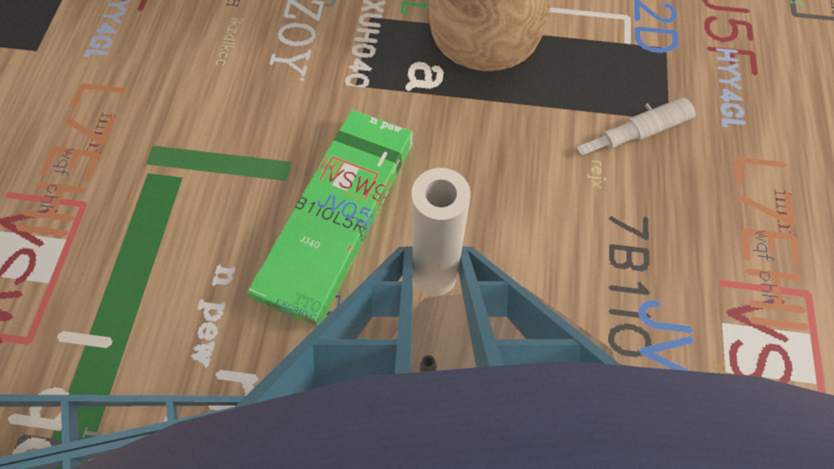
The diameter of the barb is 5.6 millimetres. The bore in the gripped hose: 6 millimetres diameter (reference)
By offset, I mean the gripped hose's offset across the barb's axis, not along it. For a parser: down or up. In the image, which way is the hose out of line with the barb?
up
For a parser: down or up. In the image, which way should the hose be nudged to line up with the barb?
down
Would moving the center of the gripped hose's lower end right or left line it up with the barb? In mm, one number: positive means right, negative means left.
-0.9
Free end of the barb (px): (428, 361)
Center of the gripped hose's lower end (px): (434, 275)
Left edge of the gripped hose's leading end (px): (413, 275)
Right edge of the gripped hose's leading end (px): (456, 275)
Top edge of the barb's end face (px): (428, 355)
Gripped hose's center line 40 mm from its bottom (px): (440, 202)
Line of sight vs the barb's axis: 13°
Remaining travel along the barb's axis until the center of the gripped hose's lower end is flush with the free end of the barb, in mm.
Hard to tell when looking along the axis: roughly 41 to 62 mm. A side view would help.
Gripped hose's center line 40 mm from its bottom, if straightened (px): (440, 202)
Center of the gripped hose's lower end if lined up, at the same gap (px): (431, 319)
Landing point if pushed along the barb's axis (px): (431, 326)
